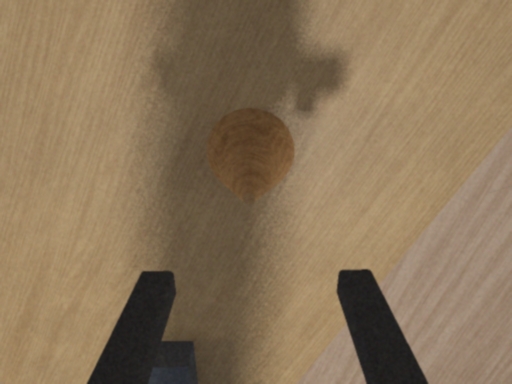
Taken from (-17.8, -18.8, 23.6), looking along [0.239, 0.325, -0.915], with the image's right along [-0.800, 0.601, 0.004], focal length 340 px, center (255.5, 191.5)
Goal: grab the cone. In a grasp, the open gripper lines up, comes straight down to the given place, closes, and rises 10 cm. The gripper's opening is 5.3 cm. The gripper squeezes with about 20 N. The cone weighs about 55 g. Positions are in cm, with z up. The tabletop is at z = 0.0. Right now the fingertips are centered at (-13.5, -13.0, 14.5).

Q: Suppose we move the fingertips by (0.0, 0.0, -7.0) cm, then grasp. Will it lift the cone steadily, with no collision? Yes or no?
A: Yes

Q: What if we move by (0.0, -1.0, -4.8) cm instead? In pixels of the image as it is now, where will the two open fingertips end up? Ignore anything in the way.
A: (184, 199) and (302, 198)

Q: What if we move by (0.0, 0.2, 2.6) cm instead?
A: (158, 349) and (361, 347)
